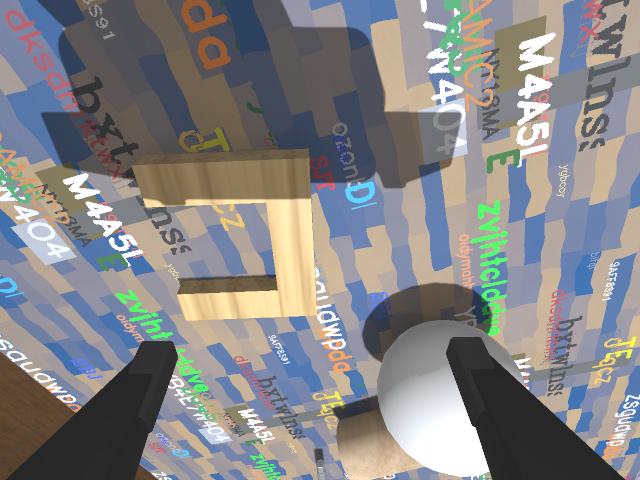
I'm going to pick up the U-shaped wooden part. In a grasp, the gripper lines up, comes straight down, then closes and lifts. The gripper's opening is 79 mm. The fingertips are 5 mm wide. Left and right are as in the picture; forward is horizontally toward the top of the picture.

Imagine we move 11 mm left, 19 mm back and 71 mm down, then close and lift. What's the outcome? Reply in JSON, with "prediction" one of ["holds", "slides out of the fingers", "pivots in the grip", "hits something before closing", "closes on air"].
{"prediction": "holds"}
